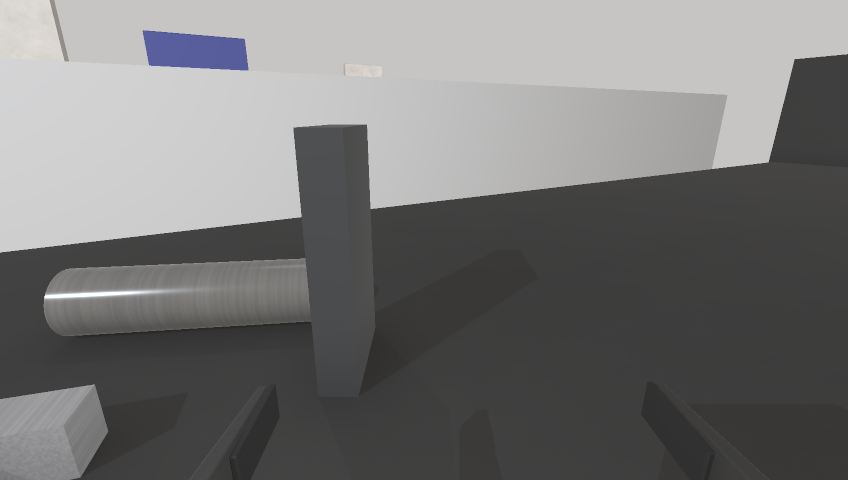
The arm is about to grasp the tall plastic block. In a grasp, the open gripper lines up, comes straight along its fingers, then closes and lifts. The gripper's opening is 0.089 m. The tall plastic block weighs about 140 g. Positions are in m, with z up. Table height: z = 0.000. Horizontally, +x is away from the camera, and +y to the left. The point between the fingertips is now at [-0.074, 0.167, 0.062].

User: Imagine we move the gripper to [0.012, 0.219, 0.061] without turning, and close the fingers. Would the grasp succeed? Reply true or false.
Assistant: true

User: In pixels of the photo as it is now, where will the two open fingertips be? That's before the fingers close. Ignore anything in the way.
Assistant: [228, 271] and [426, 270]
